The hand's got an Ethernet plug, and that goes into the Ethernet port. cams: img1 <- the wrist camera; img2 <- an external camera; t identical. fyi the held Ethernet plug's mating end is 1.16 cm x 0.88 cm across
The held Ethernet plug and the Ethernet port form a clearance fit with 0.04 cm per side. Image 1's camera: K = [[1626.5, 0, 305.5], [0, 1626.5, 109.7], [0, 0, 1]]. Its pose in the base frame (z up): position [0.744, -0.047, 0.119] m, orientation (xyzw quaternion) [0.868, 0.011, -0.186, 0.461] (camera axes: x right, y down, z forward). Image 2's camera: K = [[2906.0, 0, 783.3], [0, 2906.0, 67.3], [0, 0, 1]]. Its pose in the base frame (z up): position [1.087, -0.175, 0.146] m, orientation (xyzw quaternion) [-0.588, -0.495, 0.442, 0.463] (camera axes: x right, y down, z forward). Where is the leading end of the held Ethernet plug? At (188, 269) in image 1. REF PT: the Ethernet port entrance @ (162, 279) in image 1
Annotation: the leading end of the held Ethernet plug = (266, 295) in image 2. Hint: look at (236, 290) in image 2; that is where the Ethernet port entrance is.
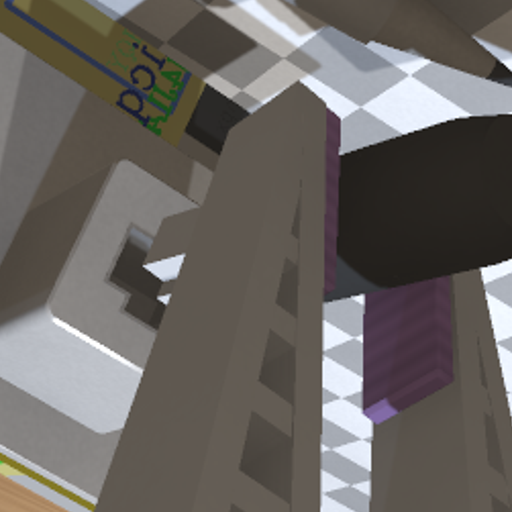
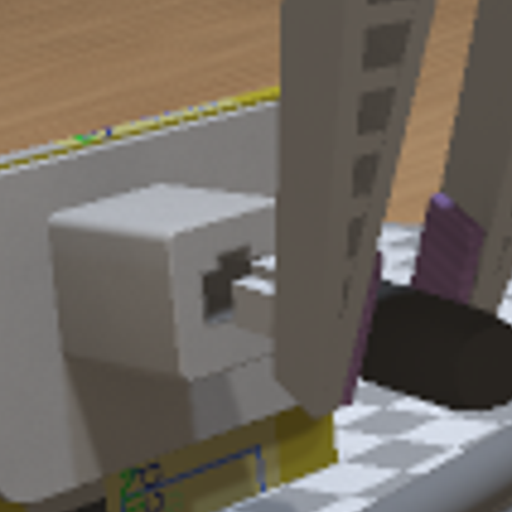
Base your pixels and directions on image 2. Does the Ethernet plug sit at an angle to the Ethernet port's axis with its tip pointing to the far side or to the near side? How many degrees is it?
Far side, 7°
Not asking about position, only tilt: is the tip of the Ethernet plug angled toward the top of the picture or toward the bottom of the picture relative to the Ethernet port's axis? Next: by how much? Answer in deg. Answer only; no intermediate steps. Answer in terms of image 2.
Up, 5°
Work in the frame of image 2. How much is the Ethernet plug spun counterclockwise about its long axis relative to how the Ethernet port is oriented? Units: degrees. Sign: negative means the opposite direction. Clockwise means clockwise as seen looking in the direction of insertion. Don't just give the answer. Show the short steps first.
Across its tip, its midline runs from (264, 265) to (268, 324)
Matched to the Ethernet port, that would run from (264, 265) to (268, 324)
So it's rolled about 0°
Answer: 0
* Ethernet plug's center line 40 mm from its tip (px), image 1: (436, 202)
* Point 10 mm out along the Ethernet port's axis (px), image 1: (203, 262)
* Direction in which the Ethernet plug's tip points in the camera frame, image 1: [-0.66, 0.23, 0.71]
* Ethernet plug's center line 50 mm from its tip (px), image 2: (485, 365)
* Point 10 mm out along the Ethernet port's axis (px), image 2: (284, 297)
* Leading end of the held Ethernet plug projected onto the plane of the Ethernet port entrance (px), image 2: (236, 290)
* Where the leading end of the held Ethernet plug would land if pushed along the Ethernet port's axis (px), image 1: (162, 280)
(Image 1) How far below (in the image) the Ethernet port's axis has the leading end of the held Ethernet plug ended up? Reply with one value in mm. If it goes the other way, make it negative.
0.0
